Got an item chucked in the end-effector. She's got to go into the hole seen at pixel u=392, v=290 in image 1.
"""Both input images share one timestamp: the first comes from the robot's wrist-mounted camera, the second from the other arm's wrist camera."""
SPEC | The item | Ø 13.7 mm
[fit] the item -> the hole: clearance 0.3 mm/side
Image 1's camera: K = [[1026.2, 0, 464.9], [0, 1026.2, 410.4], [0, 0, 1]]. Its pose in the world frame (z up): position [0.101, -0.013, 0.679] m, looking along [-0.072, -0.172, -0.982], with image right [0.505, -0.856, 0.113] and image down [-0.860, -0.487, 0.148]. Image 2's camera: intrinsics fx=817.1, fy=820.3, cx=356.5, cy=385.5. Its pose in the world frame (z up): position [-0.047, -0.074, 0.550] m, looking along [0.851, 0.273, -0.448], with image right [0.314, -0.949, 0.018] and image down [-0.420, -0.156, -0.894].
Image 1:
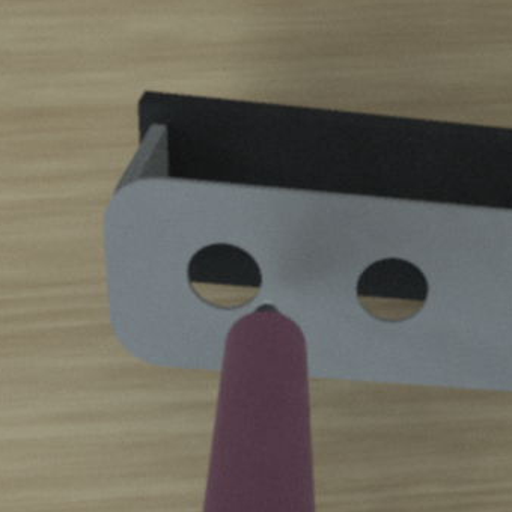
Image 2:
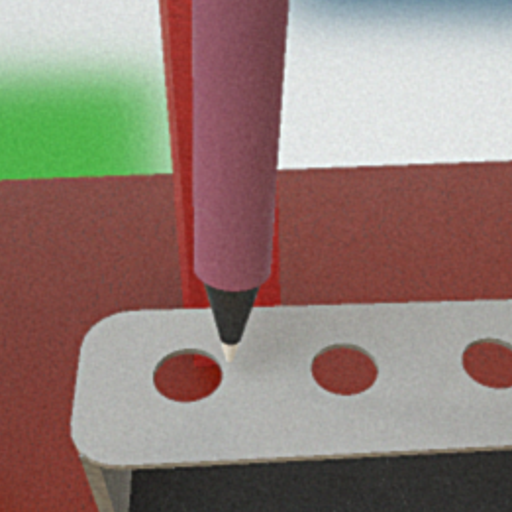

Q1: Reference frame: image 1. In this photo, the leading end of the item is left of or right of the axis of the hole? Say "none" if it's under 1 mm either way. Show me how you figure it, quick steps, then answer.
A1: Leading end at (267, 303), hole at (392, 290)
Gap along the axis ≈ 6.2 mm
Pushed straight in, it lands at (270, 288)
Its miss has a component of 121.7 px left
Scale that way ≈ 5.18 px/mm
Offset = 121.7 / 5.18 = 23.5 mm
Answer: left

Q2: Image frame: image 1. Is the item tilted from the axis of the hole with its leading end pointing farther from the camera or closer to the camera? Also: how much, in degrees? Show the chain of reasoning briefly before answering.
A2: Leading end at (267, 303)
50 mm back along its center line: (263, 421)
If it were straight, that would be at (236, 460)
The difference has a component of 38.6 px closer to the camera
At about 5.53 px/mm, that's 38.6 / 5.53 = 7.0 mm
Its back end leans asin(7.0 / 50) = 8° that way, so its leading end points farther from the camera
Answer: farther, 8°

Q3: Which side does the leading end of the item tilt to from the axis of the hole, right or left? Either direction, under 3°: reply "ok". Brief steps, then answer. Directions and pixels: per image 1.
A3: Leading end at (267, 303)
50 mm back along its center line: (263, 421)
If it were straight, that would be at (236, 460)
The difference has a component of 24.8 px right
At about 6.93 px/mm, that's 24.8 / 6.93 = 3.6 mm
Its back end leans asin(3.6 / 50) = 4° that way, so its leading end points left
Answer: left

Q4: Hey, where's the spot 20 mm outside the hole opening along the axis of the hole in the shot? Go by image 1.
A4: (393, 341)

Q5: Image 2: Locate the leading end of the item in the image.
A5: (229, 359)

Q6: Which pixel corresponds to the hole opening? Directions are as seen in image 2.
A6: (344, 368)

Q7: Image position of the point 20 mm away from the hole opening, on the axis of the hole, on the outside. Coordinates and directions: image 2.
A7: (350, 301)

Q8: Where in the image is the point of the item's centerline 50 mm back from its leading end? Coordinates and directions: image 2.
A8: (237, 122)

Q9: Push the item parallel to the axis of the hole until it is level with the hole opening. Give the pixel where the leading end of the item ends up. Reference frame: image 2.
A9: (231, 379)

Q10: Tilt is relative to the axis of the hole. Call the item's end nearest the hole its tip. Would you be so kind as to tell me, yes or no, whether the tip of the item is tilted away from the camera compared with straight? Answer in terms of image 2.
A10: No
